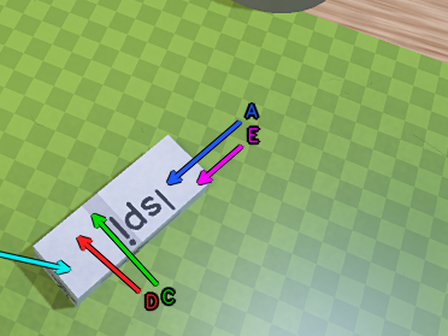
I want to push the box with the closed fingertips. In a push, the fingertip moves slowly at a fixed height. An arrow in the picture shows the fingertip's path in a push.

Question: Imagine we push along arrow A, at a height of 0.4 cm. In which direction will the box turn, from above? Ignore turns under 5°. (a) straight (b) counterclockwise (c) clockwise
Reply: a
